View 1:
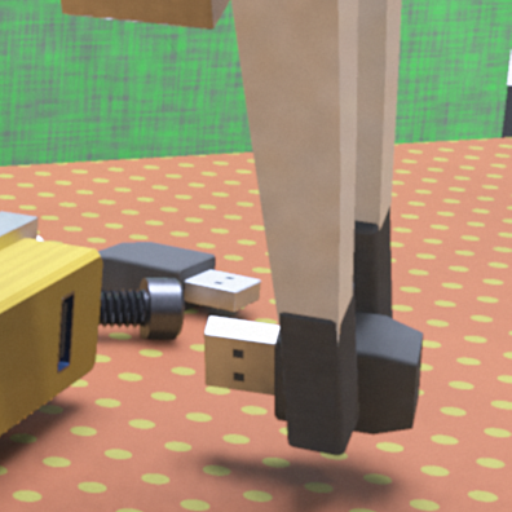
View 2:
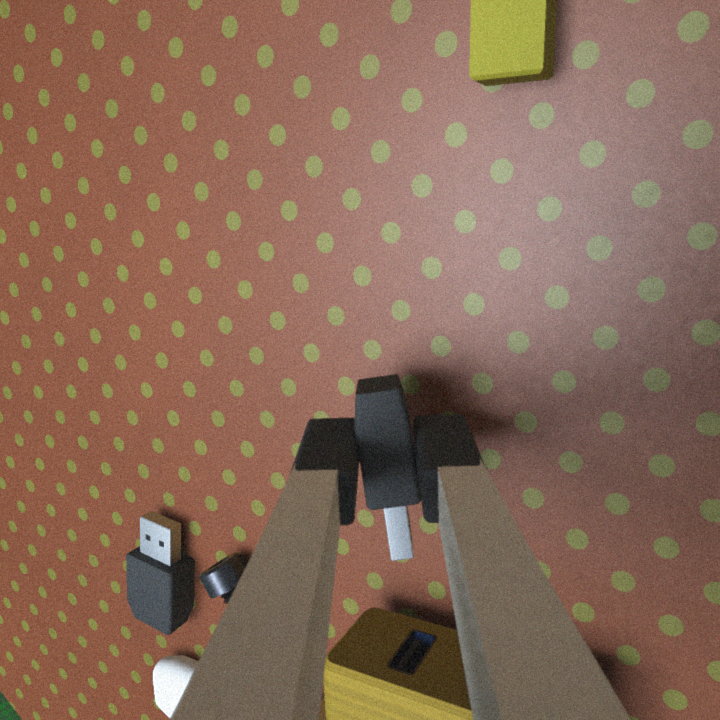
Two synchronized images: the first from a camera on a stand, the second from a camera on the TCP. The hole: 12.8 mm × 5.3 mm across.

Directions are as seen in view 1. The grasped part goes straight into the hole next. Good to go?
Not yet. Tilt the grasped part's back end 2° down in the image and 7° towards the camera, pivoting on its leading end. Turn it 27° clockwise, as seen from its back end. Shift the grasped part 0.11 cm down in the image and 0.13 cm towards the camera. Then push it straight in.
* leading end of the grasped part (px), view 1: (207, 351)
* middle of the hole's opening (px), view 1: (65, 332)
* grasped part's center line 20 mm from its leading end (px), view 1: (329, 368)
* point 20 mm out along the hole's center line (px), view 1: (177, 352)
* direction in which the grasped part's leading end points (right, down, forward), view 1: [-0.94, -0.12, 0.33]
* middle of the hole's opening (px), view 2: (412, 651)
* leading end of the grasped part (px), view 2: (401, 546)
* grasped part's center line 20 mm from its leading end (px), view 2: (388, 452)
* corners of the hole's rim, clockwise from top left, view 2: (413, 630), (435, 637), (411, 674), (388, 666)
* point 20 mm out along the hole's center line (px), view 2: (410, 566)
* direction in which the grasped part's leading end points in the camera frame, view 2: [0.15, 0.97, 0.17]
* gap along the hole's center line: 2.46 cm
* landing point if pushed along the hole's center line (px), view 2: (404, 651)
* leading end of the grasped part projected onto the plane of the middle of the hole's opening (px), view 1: (69, 326)
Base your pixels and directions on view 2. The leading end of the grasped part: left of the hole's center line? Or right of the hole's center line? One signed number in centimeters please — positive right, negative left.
-0.17
